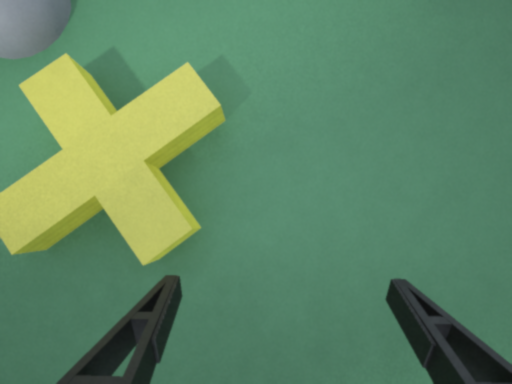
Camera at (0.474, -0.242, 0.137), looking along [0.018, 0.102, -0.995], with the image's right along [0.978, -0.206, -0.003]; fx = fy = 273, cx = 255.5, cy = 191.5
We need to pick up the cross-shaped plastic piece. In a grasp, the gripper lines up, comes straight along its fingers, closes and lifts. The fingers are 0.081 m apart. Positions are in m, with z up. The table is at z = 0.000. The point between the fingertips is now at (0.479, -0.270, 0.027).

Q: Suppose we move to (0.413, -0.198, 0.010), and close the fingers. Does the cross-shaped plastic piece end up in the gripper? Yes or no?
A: Yes

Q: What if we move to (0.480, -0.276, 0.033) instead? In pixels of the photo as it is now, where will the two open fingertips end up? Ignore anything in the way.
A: (180, 306) and (402, 310)

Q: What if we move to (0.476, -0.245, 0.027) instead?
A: (162, 224) and (364, 227)

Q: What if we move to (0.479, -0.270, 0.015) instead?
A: (188, 279) and (375, 282)

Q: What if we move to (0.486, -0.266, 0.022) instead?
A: (200, 269) and (397, 272)

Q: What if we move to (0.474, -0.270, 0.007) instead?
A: (182, 278) and (356, 281)

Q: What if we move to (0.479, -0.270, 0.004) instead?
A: (194, 274) and (365, 277)
